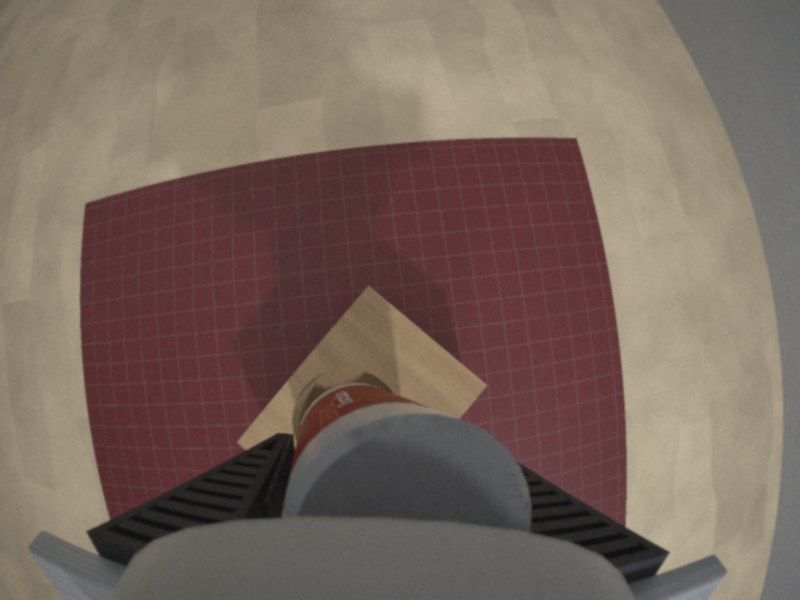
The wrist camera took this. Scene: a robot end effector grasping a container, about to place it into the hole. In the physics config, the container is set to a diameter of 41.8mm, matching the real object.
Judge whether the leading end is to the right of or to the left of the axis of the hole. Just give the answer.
right
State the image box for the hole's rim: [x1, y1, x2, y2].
[292, 368, 403, 475]
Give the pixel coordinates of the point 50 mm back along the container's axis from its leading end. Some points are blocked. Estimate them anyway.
[378, 478]
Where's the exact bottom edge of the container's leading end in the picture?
[357, 487]
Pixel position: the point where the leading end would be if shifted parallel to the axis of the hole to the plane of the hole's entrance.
[359, 430]
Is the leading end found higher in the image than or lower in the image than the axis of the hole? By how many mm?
lower, 3 mm
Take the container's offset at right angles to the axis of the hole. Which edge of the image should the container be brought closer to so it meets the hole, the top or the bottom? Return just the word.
top
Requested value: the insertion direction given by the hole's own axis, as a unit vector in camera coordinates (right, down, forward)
[-0.04, 0.12, 0.99]
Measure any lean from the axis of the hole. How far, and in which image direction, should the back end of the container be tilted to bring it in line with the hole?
10° to the left
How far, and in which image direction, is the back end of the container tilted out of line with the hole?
10° to the right
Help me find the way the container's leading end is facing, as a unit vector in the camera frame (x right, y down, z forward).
[-0.21, 0.16, 0.97]
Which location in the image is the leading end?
[356, 439]
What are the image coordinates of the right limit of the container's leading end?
[407, 437]
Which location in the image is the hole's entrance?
[346, 423]
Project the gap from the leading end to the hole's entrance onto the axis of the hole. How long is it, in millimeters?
Unclear when looking along the axis: about 2 to 19 mm. A side view would settle it.
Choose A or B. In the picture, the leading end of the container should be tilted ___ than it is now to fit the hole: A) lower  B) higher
B
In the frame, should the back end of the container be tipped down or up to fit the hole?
down
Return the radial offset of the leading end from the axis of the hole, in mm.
6 mm
